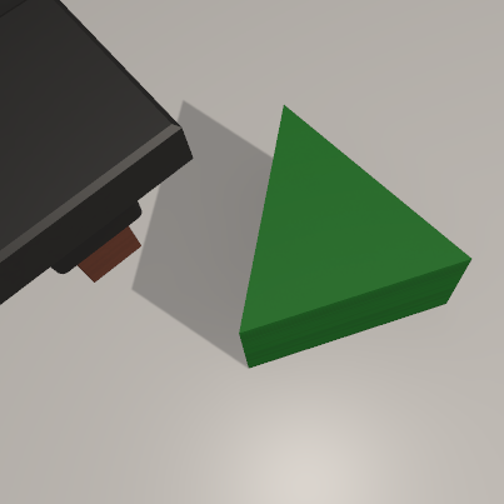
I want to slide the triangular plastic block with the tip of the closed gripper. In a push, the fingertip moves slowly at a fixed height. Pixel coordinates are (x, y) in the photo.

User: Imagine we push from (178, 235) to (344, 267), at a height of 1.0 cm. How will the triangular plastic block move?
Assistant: It slides along with almost no turn.

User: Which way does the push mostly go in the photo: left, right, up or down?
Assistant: right
